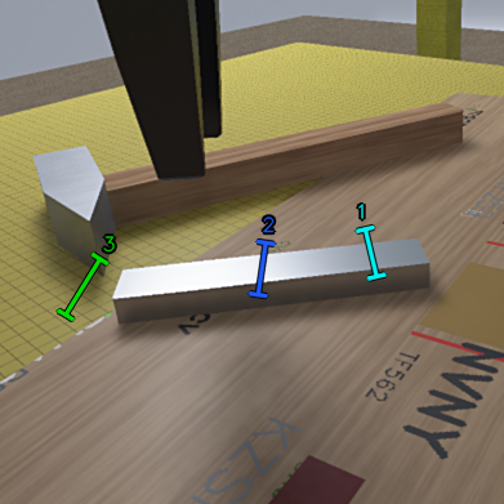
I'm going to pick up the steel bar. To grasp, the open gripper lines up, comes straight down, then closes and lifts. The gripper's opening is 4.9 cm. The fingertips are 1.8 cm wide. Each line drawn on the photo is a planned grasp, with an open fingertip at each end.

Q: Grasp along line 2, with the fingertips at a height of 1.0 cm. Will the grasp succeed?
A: Yes
